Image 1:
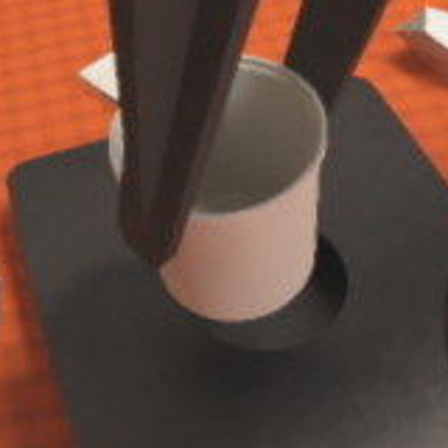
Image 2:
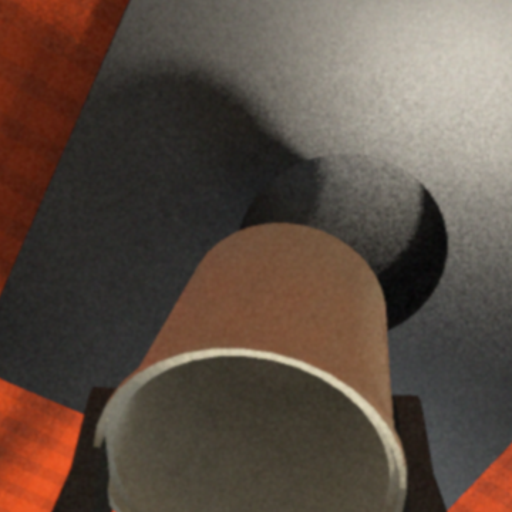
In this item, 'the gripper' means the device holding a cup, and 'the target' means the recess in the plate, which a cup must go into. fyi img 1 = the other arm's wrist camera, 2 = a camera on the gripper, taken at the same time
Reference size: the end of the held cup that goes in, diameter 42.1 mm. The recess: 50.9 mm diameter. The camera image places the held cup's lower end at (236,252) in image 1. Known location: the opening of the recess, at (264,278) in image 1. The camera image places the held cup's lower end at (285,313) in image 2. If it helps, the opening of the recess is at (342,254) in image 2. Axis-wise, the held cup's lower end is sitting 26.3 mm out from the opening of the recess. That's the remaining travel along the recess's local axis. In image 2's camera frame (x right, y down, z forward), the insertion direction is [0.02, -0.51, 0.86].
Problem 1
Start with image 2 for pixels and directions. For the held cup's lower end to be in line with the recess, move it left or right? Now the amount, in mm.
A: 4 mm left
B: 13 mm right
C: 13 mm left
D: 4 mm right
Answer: B
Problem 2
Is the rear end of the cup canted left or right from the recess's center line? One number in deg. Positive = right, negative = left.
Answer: -6
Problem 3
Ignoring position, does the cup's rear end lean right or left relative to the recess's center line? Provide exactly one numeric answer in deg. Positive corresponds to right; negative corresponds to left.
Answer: -6
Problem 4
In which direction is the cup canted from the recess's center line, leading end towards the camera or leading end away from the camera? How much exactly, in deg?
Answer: Away, 1°
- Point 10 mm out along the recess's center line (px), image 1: (264,258)
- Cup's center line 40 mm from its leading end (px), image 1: (221,157)
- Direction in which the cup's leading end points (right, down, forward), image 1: [0.07, 0.63, 0.77]
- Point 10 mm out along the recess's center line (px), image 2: (344,274)
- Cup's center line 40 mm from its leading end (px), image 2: (256,437)
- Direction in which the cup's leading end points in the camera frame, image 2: [0.12, -0.50, 0.85]
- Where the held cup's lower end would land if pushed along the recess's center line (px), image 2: (287,256)
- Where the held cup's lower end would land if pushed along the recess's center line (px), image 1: (238,307)
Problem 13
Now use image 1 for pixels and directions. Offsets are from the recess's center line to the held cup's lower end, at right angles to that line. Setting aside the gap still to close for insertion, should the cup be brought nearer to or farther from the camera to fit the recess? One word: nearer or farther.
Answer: farther
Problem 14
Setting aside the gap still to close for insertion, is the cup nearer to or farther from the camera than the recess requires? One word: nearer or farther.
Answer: nearer
